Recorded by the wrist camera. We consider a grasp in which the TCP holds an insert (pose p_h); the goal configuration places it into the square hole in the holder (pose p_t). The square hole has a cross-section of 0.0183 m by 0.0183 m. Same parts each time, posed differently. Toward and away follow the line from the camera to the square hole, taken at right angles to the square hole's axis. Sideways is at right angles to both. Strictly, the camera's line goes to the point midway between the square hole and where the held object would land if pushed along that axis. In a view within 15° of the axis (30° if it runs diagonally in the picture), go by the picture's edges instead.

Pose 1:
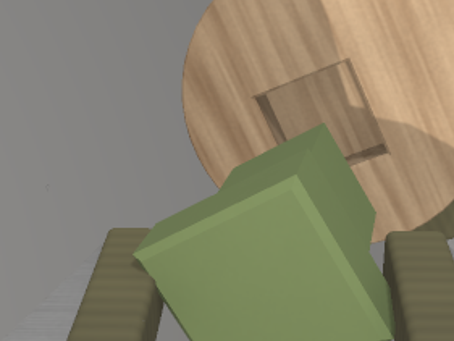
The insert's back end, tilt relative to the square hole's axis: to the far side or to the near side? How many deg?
0 degrees

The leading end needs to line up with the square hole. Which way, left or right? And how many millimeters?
1.6 mm left

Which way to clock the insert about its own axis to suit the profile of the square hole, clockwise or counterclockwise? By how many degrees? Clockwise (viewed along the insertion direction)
6 degrees clockwise

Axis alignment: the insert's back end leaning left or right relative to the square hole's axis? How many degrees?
0 degrees

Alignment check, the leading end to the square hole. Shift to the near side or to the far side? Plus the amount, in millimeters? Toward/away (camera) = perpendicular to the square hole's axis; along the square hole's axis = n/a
1.5 mm to the near side
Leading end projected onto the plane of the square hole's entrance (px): [325, 137]

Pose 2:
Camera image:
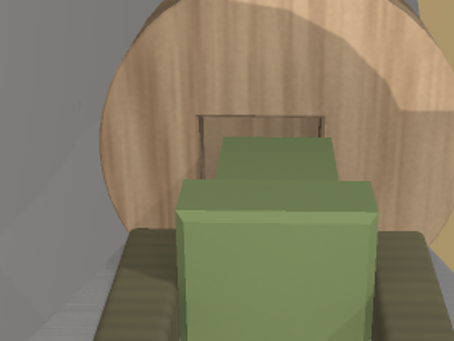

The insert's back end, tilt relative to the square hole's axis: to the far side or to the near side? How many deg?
2 degrees to the near side

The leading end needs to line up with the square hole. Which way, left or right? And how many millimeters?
2.7 mm left

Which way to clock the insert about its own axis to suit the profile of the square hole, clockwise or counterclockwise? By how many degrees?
0 degrees

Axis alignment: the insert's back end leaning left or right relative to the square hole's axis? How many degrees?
0 degrees

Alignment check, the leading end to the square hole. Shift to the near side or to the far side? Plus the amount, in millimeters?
1.3 mm to the near side
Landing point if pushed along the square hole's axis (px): [276, 182]

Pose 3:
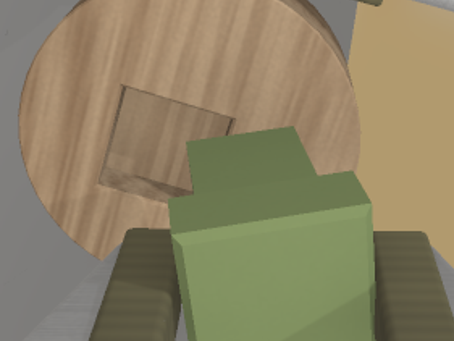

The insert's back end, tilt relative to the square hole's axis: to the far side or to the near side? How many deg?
3 degrees to the near side

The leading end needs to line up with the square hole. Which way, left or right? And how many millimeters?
13.5 mm left

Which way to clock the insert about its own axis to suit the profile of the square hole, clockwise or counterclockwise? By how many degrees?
23 degrees clockwise

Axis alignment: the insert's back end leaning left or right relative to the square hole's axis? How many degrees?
9 degrees right

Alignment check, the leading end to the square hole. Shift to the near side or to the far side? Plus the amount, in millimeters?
3.6 mm to the far side
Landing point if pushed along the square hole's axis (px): [248, 150]

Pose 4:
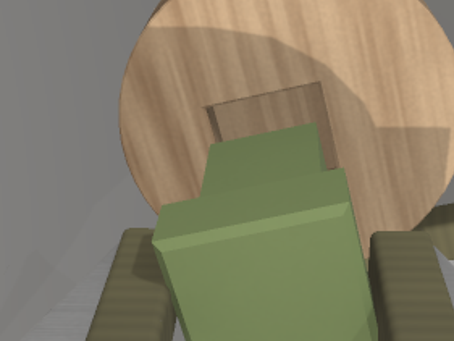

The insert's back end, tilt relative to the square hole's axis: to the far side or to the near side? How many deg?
0 degrees

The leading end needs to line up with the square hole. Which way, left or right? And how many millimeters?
0.2 mm left

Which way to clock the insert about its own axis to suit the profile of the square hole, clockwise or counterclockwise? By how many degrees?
0 degrees

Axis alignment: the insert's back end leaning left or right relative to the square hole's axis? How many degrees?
0 degrees

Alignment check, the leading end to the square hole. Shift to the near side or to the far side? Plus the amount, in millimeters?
0.8 mm to the near side
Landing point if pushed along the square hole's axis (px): [275, 152]

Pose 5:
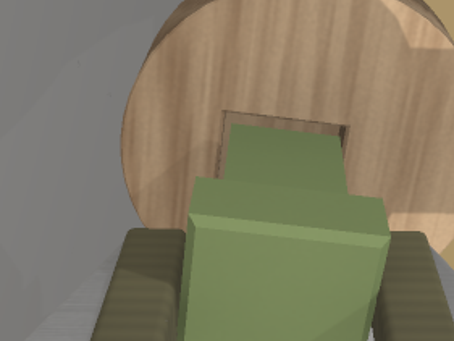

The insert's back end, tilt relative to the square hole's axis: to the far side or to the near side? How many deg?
0 degrees

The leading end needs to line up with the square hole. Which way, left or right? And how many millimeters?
0.2 mm left

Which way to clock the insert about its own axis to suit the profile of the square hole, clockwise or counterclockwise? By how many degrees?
0 degrees

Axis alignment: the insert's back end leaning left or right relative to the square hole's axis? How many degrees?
0 degrees

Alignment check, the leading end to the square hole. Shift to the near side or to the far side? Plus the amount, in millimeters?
0.6 mm to the far side
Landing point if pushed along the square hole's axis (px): [278, 171]

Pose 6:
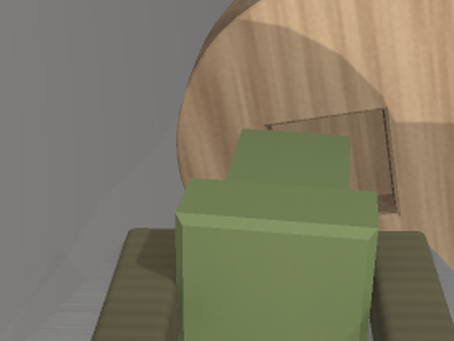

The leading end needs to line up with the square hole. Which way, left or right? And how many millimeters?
6.2 mm right

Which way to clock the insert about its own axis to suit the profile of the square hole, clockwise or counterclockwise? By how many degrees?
12 degrees counterclockwise

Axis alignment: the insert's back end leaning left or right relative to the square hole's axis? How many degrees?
4 degrees left

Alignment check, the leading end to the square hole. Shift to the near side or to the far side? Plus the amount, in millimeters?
1.7 mm to the far side
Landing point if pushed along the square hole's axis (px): [294, 164]

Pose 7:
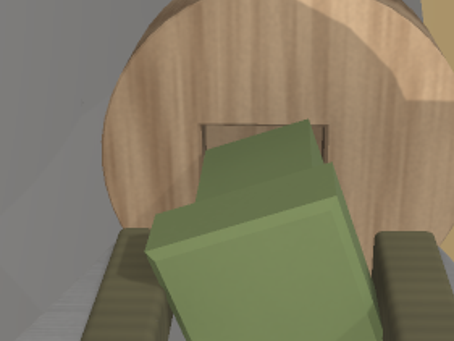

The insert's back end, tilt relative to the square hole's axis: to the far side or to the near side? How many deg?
0 degrees

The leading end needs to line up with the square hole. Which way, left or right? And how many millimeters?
1.7 mm left

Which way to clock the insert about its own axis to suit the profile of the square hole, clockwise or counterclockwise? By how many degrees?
19 degrees clockwise

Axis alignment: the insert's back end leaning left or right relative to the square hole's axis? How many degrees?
0 degrees

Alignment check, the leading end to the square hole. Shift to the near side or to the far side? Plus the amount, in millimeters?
0.5 mm to the far side
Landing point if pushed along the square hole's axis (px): [274, 180]

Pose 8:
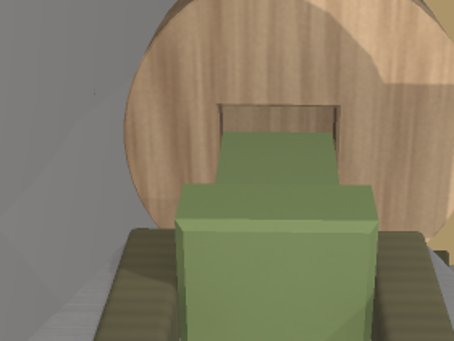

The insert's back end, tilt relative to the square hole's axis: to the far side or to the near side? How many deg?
0 degrees

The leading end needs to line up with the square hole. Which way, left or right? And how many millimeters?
0.0 mm

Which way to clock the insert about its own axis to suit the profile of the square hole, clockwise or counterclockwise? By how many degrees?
0 degrees

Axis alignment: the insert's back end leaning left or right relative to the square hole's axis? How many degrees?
0 degrees

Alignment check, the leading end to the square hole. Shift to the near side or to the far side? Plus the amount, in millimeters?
0.0 mm
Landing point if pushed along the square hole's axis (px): [277, 161]
